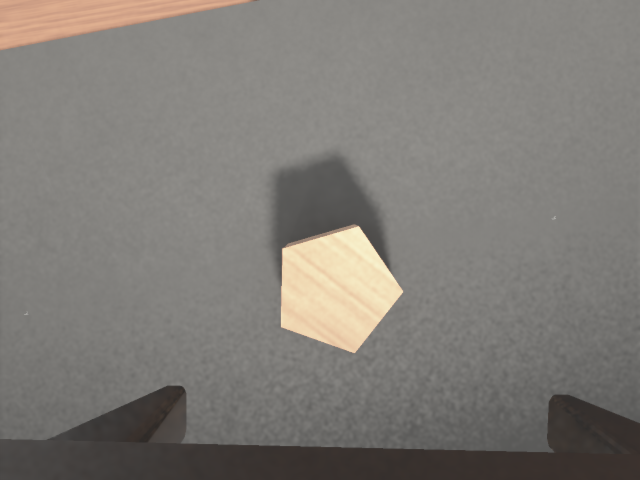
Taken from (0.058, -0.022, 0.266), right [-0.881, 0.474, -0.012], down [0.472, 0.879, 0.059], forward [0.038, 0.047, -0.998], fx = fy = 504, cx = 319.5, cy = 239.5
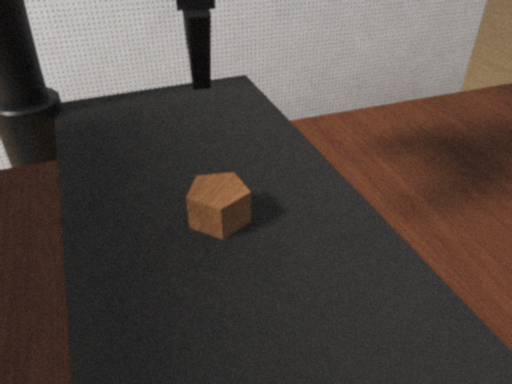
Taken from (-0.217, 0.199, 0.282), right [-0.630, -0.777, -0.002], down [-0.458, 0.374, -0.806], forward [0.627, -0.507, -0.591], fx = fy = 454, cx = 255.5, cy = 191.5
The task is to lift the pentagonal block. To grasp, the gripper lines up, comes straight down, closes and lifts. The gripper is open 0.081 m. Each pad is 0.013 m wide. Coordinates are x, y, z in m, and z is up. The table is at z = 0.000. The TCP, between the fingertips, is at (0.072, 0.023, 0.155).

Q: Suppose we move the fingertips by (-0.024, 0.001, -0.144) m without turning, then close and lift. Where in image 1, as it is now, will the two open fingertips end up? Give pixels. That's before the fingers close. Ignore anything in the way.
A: (305, 279) and (465, 282)

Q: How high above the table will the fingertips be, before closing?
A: 0.011 m

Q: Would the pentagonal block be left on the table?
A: Yes.

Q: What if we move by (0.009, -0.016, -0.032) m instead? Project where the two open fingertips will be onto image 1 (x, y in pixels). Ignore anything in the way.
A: (162, 332) and (444, 338)

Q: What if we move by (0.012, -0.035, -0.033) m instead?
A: (122, 281) and (403, 287)

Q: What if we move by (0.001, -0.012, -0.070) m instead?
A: (221, 306) and (445, 311)

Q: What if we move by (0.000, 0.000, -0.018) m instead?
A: (205, 384) and (517, 391)
